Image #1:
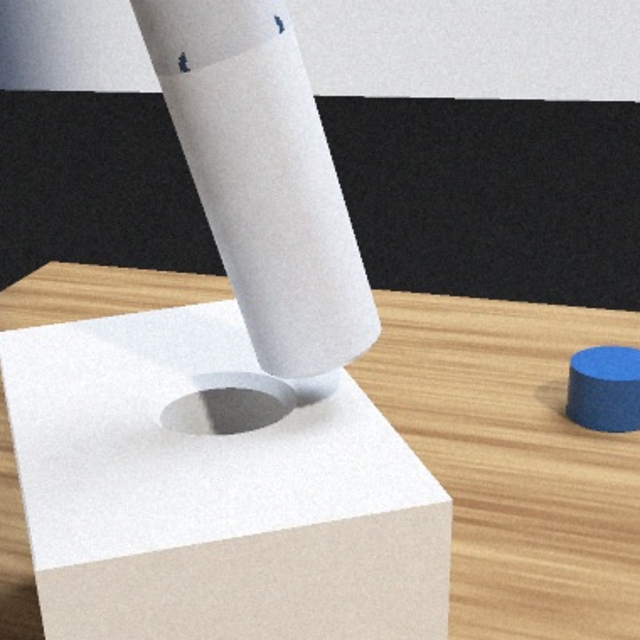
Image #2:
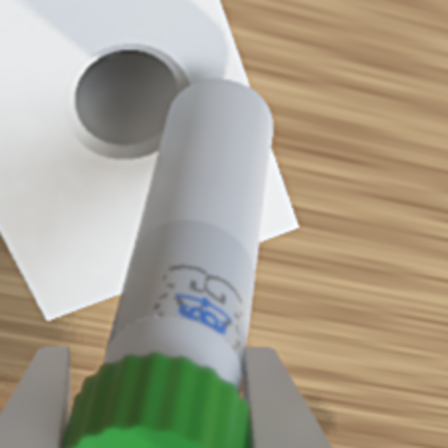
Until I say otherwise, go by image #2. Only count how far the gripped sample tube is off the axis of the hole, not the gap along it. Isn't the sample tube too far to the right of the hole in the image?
Yes
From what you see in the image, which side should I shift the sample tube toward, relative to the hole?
The left
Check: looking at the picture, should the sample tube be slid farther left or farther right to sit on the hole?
Farther left
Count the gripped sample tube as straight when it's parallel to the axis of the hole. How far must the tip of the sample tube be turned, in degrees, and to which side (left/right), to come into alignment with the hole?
15 degrees, left
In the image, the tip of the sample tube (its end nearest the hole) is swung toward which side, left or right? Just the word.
right
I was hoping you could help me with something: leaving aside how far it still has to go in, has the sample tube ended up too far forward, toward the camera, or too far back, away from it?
back
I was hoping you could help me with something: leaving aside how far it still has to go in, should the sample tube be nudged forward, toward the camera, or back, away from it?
forward
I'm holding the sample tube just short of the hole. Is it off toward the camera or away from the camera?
It's off away from the camera.
